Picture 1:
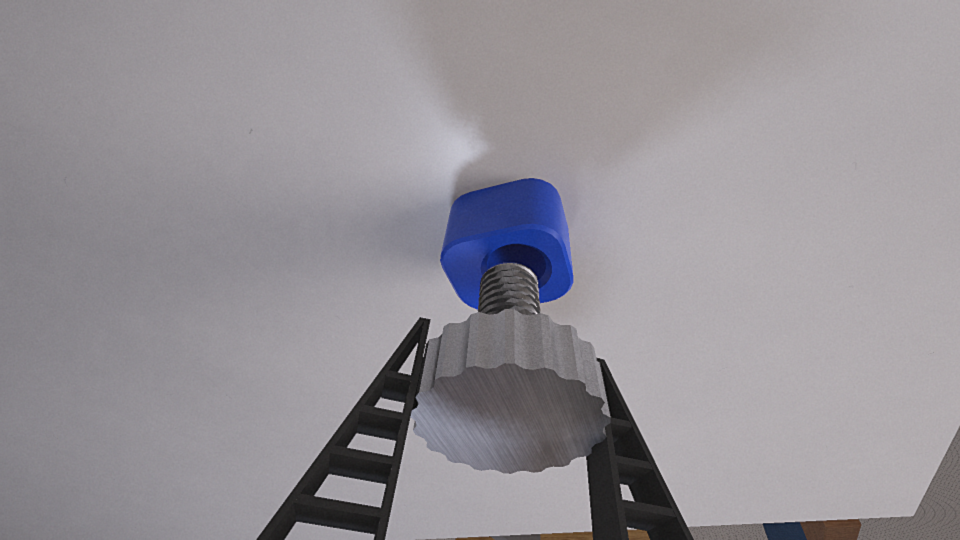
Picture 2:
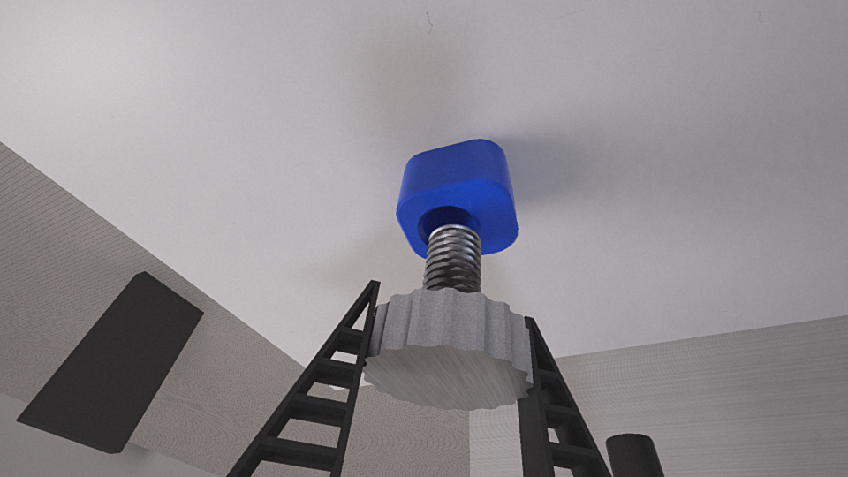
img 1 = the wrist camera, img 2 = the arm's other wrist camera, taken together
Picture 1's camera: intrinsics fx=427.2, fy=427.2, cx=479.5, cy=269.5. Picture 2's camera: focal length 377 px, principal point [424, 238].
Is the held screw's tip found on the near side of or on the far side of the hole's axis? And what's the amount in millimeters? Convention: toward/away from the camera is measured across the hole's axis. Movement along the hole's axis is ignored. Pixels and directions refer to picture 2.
near side, 0.4 mm
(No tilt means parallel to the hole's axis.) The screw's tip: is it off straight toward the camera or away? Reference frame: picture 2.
Toward, by 5°.
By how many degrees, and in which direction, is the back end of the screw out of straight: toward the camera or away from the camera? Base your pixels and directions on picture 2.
5°, away from the camera
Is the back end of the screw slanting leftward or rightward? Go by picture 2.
It slants leftward.
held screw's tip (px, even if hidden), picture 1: [508, 283]
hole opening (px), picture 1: [516, 270]
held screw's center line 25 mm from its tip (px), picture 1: [508, 339]
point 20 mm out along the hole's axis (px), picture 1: [514, 314]
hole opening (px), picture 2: [449, 230]
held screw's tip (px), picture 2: [454, 240]
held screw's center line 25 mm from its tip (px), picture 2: [450, 298]
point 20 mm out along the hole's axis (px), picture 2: [447, 269]
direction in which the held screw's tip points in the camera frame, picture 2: [0.11, -0.75, 0.65]
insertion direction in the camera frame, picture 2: [0.08, -0.69, 0.71]
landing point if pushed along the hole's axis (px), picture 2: [455, 229]
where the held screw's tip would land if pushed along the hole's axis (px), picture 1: [509, 270]
